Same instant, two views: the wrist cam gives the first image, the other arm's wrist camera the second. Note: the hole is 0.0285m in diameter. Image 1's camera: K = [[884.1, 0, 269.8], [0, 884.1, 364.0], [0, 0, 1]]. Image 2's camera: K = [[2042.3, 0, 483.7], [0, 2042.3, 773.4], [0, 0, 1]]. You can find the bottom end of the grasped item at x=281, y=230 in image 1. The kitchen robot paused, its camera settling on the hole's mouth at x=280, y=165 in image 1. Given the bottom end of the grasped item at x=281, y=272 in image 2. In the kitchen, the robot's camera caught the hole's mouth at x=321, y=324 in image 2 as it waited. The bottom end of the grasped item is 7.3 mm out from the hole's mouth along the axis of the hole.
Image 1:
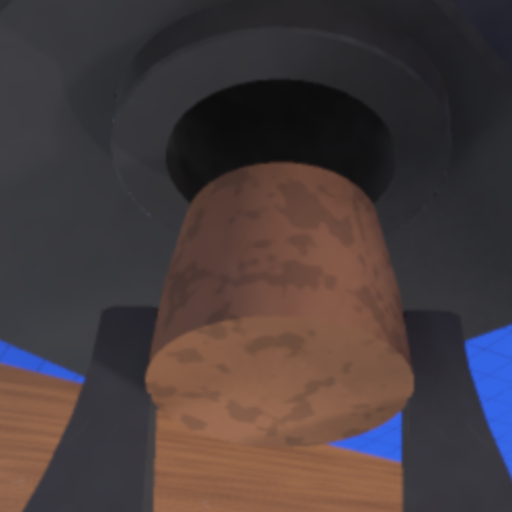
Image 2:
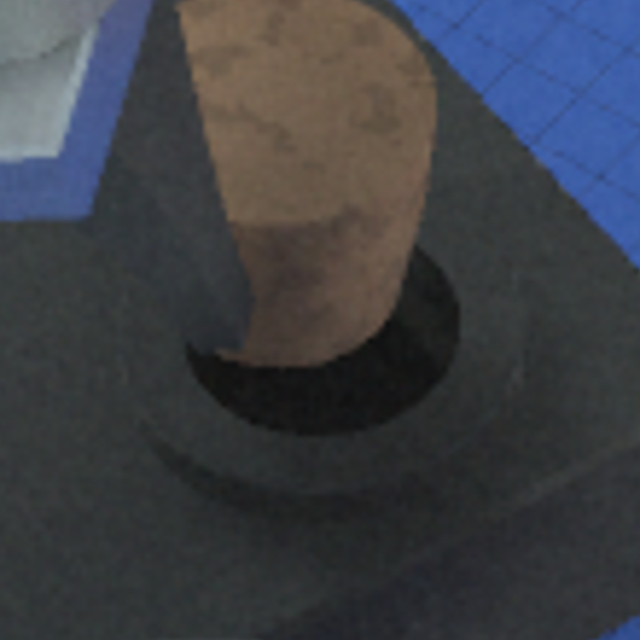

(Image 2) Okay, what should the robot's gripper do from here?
Tilt the grasped item's tail end 2.6° left, pivoting on its leading end. Move the grasped item 3.5 mm right and 0.7 mm towards the camera. Then slide it straight in.
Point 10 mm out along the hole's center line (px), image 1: x=279, y=230
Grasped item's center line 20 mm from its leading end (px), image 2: x=273, y=120
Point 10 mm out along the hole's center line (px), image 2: x=315, y=255
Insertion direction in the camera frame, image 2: [-0.01, 0.47, 0.88]
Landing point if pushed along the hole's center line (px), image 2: x=286, y=322
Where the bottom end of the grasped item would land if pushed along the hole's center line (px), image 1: x=282, y=184

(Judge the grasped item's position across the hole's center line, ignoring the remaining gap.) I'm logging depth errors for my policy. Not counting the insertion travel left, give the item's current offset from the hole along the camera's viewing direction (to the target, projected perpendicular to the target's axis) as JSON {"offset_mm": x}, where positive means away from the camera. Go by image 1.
{"offset_mm": 3.6}

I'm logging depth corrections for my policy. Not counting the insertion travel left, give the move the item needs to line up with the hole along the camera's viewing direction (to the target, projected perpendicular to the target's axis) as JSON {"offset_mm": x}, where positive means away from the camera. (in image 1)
{"offset_mm": -3.6}
